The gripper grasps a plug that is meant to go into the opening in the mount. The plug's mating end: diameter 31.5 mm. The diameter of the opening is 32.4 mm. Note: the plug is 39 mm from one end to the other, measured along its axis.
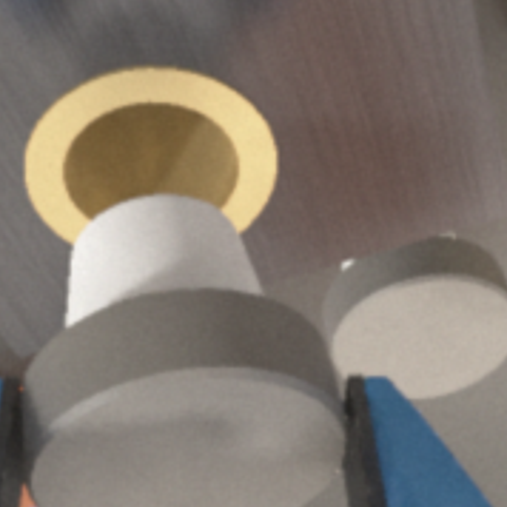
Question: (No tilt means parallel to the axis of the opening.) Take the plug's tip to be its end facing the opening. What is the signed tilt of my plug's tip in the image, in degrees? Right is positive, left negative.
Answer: -4°
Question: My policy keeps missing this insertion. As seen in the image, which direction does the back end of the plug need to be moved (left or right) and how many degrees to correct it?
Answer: Left, 4 degrees
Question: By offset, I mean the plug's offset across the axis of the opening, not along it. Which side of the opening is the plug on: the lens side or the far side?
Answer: the lens side
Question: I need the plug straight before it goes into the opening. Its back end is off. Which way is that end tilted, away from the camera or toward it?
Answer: Away from the camera.
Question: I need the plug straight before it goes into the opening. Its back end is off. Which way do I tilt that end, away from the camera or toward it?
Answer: Toward the camera.
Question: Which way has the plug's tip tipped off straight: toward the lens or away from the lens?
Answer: Toward the lens, by 4°.
